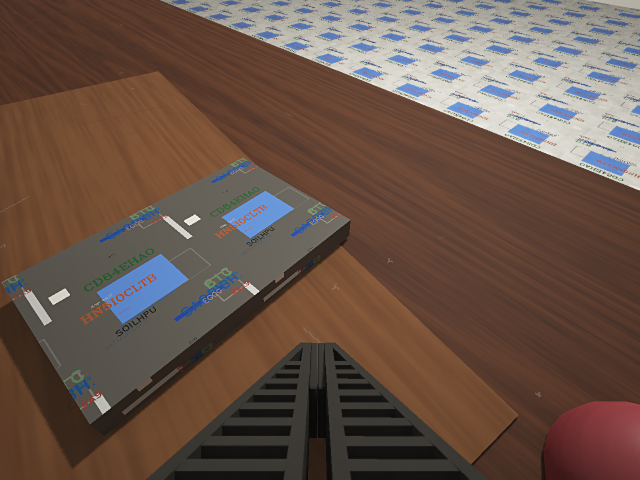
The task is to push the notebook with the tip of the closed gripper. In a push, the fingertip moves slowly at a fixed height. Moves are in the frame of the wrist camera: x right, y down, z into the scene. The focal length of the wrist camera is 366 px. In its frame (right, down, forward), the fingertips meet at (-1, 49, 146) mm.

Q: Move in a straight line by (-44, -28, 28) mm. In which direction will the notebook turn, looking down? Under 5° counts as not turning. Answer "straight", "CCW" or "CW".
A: straight

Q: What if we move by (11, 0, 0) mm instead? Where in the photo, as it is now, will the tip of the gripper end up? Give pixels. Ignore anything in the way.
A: (344, 361)
